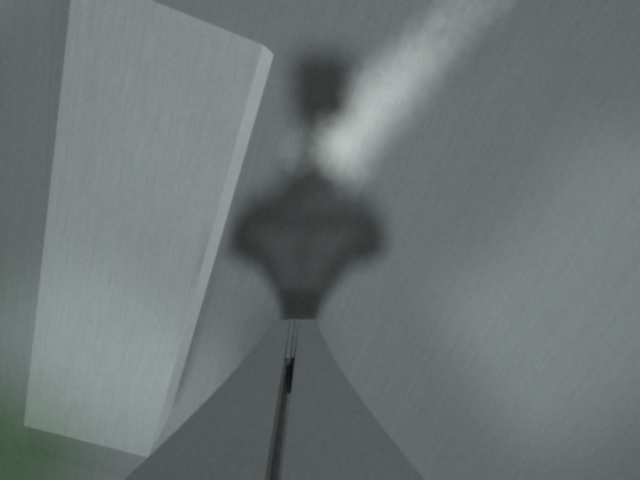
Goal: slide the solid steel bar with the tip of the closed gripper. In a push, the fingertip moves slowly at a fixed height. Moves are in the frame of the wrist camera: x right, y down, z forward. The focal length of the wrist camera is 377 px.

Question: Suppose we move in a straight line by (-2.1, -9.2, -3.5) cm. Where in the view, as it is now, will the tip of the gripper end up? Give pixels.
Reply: (203, 2)

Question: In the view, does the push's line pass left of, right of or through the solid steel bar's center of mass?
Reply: Right of it

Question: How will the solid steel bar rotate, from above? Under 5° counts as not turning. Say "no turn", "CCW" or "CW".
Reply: CCW

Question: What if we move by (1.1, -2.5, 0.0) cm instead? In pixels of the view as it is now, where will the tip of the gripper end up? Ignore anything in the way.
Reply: (326, 262)

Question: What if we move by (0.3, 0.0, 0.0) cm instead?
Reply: (303, 335)

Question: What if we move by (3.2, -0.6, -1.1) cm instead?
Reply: (397, 325)
